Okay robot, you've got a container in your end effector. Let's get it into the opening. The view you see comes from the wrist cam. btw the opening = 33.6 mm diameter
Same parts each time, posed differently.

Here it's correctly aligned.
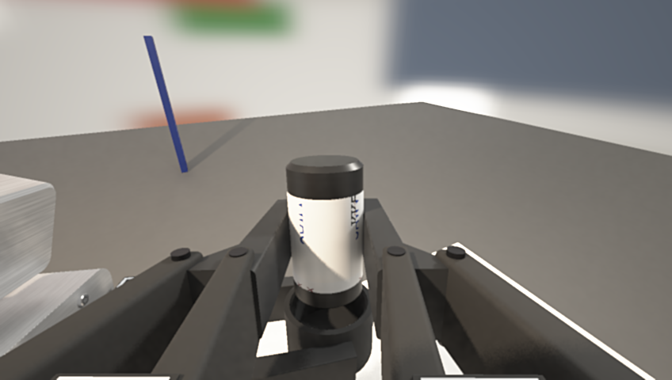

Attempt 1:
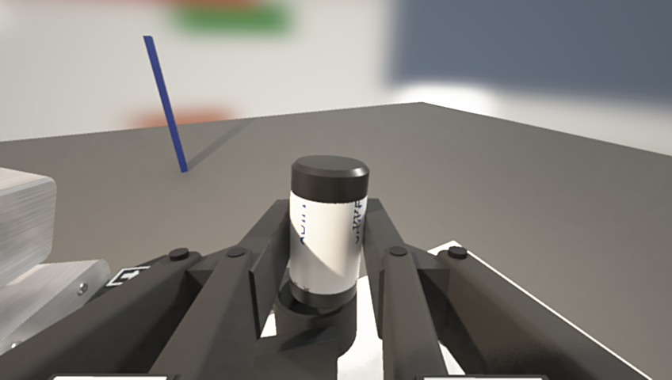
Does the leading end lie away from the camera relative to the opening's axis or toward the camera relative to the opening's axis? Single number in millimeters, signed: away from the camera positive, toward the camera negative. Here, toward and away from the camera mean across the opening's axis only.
-6.5
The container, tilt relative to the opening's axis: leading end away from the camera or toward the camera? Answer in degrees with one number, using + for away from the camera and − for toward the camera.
3
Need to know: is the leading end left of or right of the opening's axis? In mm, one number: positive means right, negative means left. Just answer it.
3.7
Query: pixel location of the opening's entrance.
(315, 288)
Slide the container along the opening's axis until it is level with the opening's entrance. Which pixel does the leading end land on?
(323, 296)

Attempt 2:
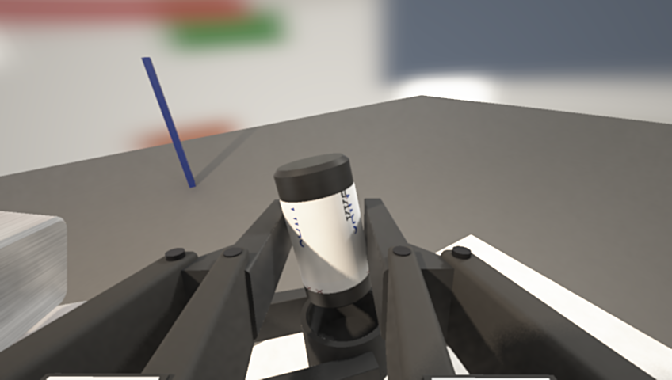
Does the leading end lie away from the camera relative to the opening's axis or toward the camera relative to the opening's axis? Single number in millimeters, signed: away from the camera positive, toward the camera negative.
2.6
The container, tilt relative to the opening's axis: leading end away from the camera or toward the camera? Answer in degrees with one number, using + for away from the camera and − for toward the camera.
-1
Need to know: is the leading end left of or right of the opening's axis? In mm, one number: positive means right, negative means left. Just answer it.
-1.0
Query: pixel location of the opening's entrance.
(345, 309)
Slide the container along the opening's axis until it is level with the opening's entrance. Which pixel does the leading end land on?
(342, 305)

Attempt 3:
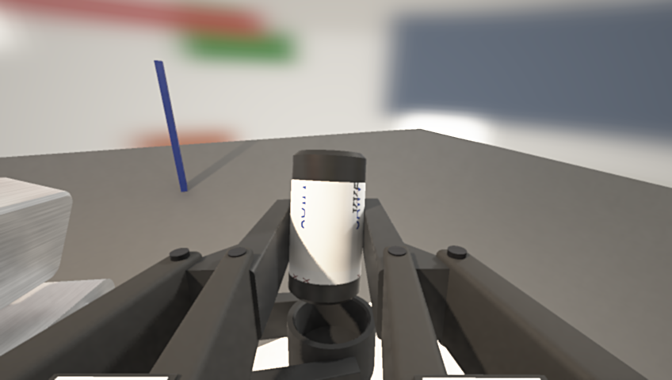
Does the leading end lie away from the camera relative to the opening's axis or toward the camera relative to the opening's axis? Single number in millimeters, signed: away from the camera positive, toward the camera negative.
-5.8
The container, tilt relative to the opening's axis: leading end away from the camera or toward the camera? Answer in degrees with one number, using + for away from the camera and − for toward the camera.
-8
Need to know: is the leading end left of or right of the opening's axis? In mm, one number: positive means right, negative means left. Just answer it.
-3.4
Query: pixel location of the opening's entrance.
(331, 315)
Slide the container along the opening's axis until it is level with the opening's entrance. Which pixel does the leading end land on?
(324, 323)

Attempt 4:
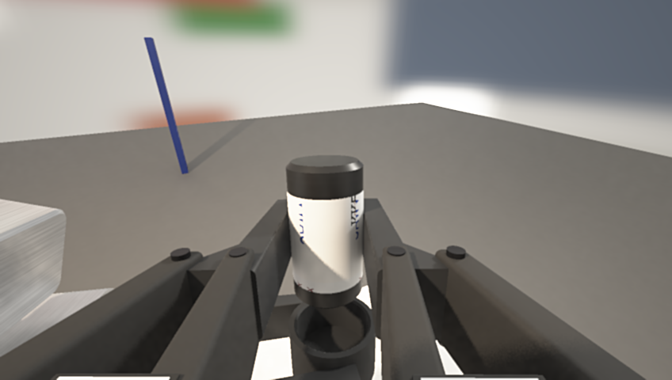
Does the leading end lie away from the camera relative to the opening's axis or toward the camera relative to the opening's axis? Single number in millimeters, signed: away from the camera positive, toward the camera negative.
0.6
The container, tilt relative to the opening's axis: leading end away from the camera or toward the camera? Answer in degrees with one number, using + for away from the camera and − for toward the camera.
0
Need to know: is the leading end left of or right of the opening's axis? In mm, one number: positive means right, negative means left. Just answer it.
-1.5
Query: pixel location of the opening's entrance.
(332, 320)
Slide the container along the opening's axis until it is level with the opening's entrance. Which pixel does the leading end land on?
(329, 319)

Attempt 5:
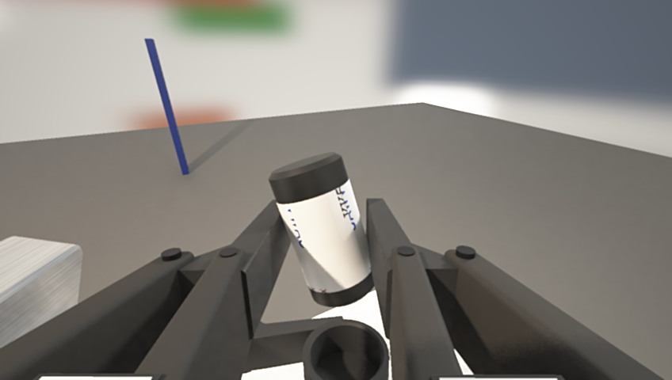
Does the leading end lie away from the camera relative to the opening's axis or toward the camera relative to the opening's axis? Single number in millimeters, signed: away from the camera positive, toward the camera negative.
2.8
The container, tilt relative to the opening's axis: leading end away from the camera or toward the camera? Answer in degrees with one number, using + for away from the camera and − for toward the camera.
-2
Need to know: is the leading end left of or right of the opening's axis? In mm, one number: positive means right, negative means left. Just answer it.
0.1
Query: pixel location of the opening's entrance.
(345, 350)
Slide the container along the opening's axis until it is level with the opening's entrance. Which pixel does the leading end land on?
(345, 345)

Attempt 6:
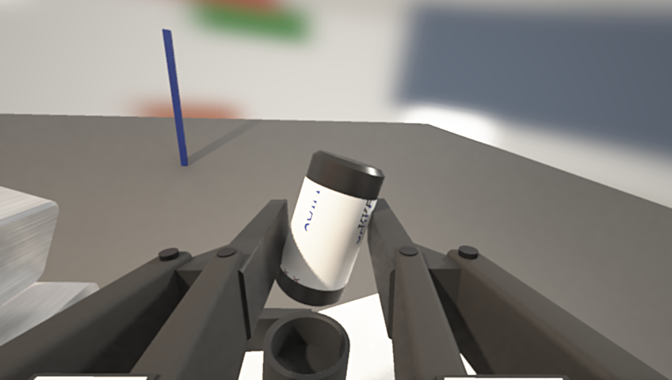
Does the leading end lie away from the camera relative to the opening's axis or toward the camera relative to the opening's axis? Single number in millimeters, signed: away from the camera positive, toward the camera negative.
-1.4
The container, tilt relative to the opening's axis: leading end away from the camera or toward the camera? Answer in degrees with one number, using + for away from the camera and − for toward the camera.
-3
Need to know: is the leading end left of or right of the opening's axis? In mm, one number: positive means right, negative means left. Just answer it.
-1.8
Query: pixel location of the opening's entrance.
(307, 340)
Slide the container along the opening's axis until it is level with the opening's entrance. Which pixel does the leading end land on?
(303, 342)

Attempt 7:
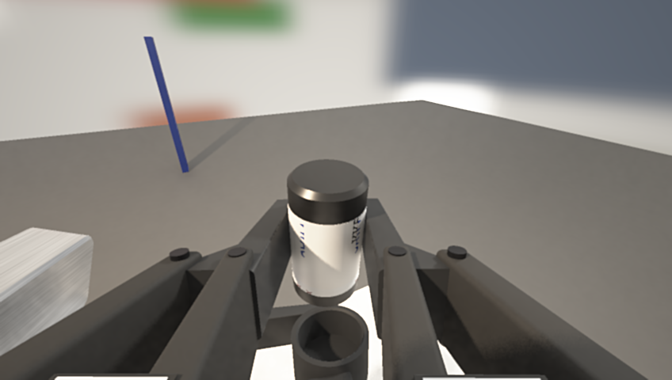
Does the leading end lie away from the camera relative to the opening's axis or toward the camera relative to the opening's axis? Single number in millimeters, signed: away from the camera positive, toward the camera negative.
-1.9
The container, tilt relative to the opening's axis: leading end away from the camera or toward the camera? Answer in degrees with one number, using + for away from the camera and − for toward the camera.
15
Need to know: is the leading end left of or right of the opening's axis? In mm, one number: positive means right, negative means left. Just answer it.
-1.6
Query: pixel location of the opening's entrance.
(330, 331)
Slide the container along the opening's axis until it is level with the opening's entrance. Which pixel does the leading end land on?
(327, 334)
